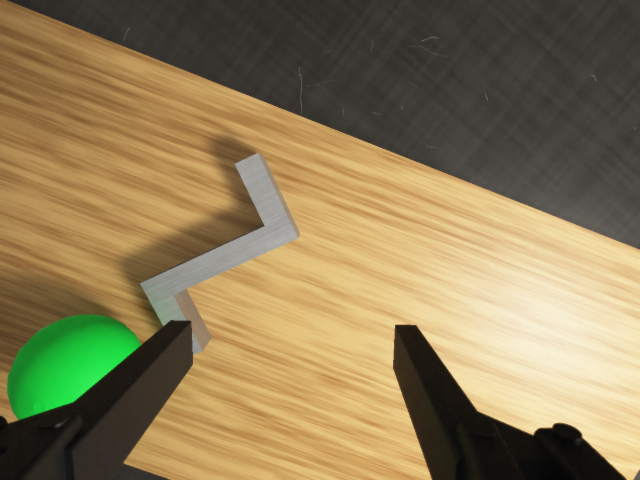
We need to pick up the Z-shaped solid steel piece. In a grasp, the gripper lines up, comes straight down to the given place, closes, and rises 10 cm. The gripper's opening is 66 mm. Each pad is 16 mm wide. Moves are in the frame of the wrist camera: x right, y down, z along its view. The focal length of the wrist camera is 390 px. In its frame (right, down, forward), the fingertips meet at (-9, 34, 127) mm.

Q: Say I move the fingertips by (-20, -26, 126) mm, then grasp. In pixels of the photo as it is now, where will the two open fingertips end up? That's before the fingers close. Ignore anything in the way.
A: (224, 251) and (325, 253)

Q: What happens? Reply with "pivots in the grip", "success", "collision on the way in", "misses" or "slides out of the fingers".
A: collision on the way in

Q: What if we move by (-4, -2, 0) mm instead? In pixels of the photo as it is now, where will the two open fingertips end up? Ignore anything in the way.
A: (180, 337) and (381, 340)

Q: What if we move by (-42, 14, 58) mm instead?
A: (145, 340) and (283, 343)
